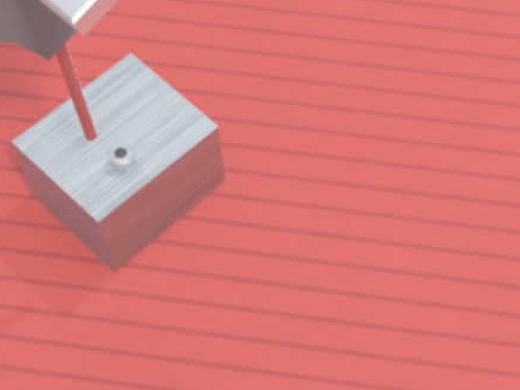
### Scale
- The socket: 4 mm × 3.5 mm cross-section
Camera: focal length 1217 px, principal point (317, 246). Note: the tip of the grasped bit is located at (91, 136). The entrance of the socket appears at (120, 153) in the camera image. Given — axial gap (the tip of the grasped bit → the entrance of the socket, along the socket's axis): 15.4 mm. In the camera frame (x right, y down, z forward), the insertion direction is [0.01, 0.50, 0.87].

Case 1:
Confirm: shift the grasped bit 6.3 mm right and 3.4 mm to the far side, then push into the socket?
Not yet. Swing the grasped bit's top 4° to the near side, pivoting on its bottom. Then make that move, and push it straight in.
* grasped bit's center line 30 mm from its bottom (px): (64, 60)
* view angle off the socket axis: 36°
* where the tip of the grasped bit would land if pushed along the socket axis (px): (101, 168)
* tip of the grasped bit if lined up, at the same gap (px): (111, 120)
